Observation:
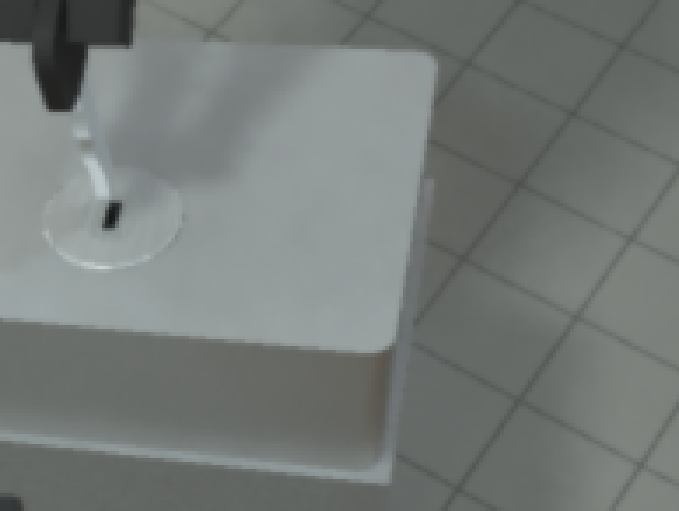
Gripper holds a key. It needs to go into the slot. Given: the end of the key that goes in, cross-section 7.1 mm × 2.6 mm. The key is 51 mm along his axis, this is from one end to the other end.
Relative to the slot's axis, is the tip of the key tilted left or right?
right
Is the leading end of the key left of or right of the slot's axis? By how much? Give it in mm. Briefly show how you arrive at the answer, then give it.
Tip at (107, 195), slot at (112, 215)
Gap along the axis ≈ 6.6 mm
Pushed straight in, it lands at (109, 220)
Its miss has a component of 2.9 px left
Scale that way ≈ 5.27 px/mm
Offset = 2.9 / 5.27 = 0.6 mm
Final answer: left, 0.6 mm
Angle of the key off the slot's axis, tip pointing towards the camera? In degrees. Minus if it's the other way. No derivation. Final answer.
-7
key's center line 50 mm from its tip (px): (49, 8)
